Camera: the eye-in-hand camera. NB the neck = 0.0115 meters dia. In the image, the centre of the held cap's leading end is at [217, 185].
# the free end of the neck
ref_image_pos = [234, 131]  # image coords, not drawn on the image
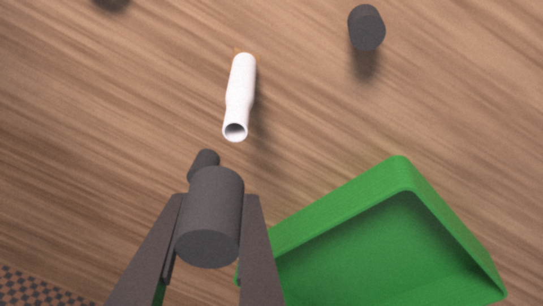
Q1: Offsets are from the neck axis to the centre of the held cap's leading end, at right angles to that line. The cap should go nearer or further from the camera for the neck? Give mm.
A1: Further, 8.4 mm.

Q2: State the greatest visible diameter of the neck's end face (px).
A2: 26

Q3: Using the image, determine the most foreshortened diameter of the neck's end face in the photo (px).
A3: 21

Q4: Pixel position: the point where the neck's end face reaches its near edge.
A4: [236, 121]

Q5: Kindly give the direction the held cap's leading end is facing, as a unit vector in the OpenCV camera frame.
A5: [0.00, -0.63, 0.78]

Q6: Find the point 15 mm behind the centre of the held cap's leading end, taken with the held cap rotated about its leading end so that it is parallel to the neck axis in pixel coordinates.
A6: [212, 218]

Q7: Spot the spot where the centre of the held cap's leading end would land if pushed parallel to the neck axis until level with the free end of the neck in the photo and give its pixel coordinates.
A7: [230, 114]
